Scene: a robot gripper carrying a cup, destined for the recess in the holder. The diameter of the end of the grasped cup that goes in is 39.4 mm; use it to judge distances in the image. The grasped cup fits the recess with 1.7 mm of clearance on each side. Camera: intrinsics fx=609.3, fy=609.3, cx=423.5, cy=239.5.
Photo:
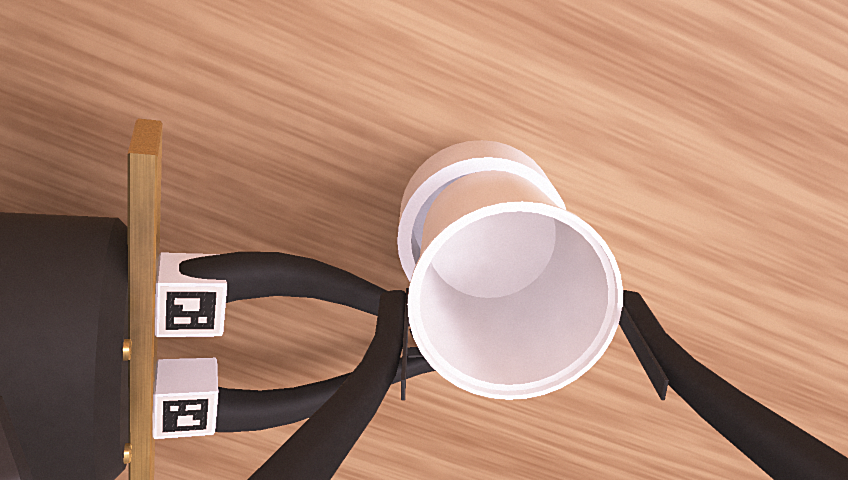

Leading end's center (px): (490, 237)
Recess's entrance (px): (483, 242)
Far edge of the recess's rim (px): (500, 304)
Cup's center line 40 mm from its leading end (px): (509, 290)
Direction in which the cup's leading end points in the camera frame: [-0.01, -0.31, 0.95]
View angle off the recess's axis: 23°
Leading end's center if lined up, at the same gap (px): (484, 244)
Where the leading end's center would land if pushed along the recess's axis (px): (489, 235)

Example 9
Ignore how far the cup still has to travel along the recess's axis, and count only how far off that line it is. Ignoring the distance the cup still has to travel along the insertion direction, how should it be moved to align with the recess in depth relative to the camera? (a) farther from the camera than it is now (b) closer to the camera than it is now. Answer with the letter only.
a

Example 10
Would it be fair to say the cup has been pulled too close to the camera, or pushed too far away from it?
pulled

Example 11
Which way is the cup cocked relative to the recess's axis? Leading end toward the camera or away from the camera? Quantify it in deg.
Away, 4°

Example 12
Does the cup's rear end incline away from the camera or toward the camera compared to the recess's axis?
Toward
